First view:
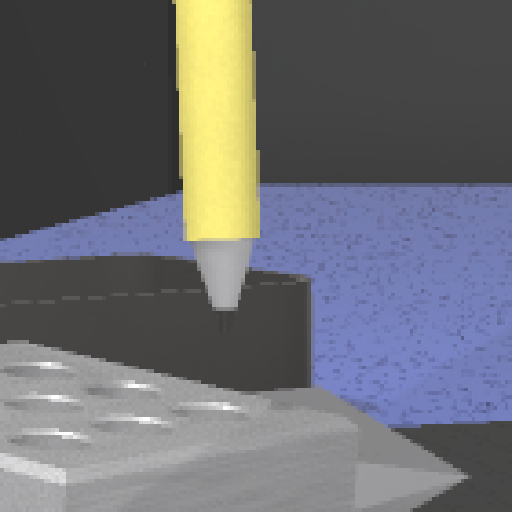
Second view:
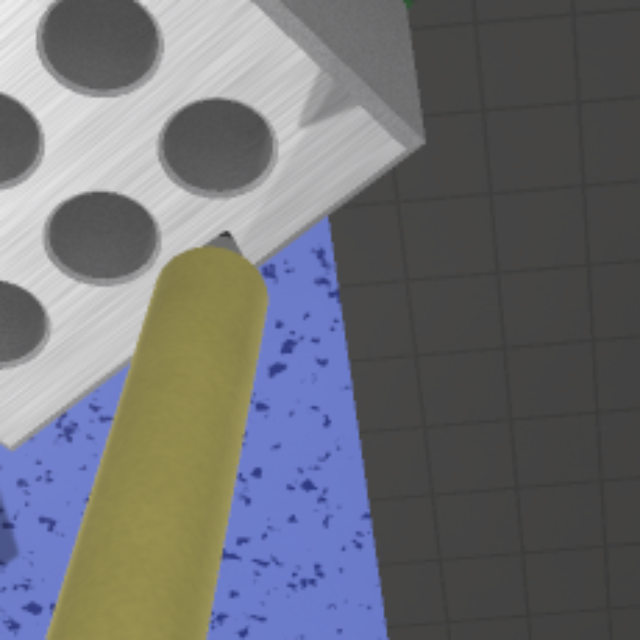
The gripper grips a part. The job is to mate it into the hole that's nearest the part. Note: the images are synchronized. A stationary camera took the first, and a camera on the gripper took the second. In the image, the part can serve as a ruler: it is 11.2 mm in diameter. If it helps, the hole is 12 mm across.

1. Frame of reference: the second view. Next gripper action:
Swing the part's tail end 6° right and 9° away from the camera, pivoting on its leading end. Move the part 1.1 mm left and 2.8 mm towards the camera. Then push it straight in.
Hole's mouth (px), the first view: (210, 411)
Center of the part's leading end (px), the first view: (226, 332)
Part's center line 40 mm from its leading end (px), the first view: (215, 54)
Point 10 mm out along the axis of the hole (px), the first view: (215, 345)
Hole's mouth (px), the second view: (218, 149)
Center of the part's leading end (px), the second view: (226, 235)
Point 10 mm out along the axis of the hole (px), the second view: (216, 200)
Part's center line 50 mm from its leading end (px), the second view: (158, 512)
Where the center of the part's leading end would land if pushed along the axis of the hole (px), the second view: (228, 170)
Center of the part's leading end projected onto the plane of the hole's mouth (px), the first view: (220, 415)
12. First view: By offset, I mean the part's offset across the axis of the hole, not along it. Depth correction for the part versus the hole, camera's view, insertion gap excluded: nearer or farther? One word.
farther
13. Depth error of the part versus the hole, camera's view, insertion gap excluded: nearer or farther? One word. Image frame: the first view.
nearer
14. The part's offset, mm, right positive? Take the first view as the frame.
1.4 mm
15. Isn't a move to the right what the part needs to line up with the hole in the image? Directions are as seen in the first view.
No
